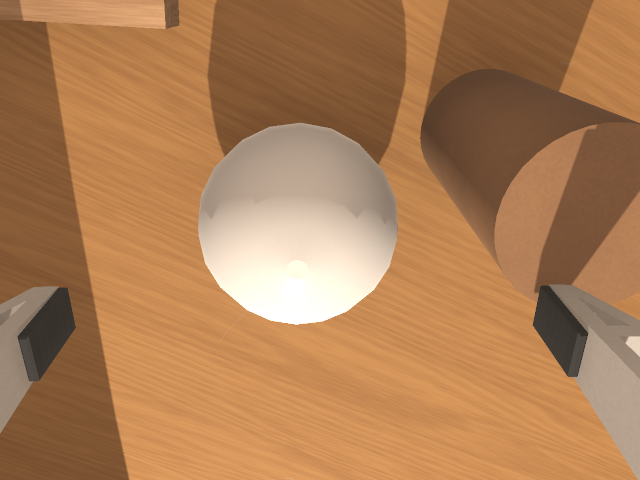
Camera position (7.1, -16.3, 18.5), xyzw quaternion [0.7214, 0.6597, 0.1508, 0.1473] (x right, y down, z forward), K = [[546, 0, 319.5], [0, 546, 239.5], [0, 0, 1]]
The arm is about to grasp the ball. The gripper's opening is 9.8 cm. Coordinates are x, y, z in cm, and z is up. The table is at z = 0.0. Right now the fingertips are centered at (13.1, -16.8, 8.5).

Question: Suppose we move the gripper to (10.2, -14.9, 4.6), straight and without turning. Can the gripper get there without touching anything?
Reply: No.
